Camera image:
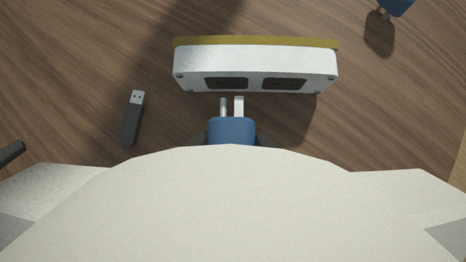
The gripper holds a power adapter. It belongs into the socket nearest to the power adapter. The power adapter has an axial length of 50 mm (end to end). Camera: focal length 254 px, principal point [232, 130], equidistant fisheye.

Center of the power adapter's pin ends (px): [231, 98]
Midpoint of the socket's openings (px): [226, 83]
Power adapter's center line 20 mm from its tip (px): [231, 125]
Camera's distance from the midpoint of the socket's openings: 19.0 cm
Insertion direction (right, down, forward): [0.02, -0.99, 0.14]
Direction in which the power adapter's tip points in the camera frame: [0.02, -0.99, 0.14]
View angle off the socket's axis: 71.4°
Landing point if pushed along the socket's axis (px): [231, 82]
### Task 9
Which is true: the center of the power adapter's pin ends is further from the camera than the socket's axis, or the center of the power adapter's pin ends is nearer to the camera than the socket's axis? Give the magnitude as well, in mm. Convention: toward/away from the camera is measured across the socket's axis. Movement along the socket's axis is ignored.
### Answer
Unclear from this view: somewhere between 7.0 mm nearer and 4.0 mm further. A closer look or another angle would help.
